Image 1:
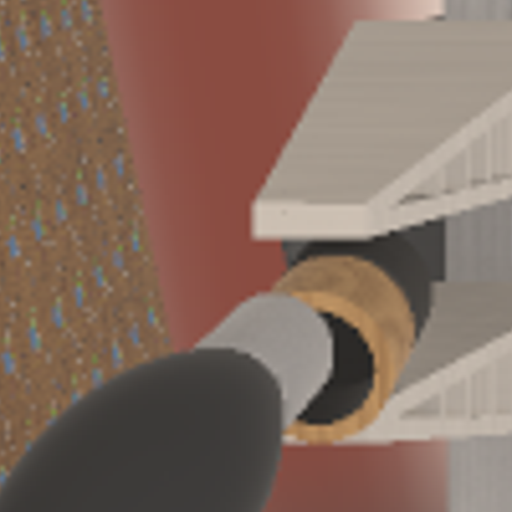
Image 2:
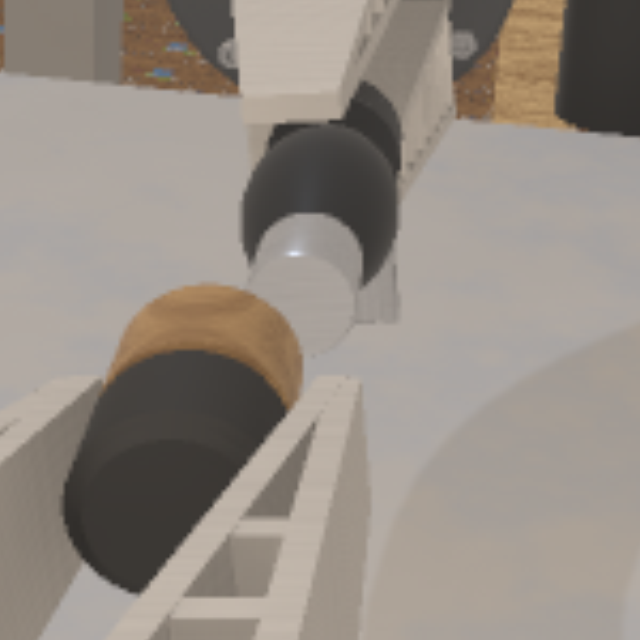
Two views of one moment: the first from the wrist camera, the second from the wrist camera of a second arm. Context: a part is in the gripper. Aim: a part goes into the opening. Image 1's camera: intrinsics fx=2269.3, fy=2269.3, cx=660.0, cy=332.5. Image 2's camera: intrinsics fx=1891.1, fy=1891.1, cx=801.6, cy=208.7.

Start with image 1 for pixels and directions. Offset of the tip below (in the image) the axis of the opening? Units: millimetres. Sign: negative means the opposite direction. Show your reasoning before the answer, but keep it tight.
Tip at (279, 346), opening at (314, 367)
Gap along the axis ≈ 12.1 mm
Pushed straight in, it lands at (309, 302)
Its miss has a component of 65.4 px up in the image
Scale that way ≈ 11.15 px/mm
Offset = 65.4 / 11.15 = 5.9 mm
Answer: -5.9

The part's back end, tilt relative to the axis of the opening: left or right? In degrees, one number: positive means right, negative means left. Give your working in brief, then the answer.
Tip at (279, 346)
30 mm back along its center line: (150, 485)
If it were straight, that would be at (184, 486)
The difference has a component of 34.5 px left
At about 14.65 px/mm, that's 34.5 / 14.65 = 2.4 mm
Its back end leans asin(2.4 / 30) = 5° that way, so its tip points right
Answer: -5

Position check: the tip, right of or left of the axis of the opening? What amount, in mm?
0.1 mm left
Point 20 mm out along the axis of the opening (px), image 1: (263, 450)
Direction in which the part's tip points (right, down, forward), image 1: [0.13, -0.31, 0.94]
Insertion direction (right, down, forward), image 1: [0.05, -0.31, 0.95]
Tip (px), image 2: (299, 305)
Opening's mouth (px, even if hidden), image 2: (210, 368)
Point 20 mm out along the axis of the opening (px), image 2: (234, 276)
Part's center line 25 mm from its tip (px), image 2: (317, 229)
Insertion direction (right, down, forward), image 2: [0.19, 0.32, -0.93]
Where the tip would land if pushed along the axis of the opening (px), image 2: (290, 363)
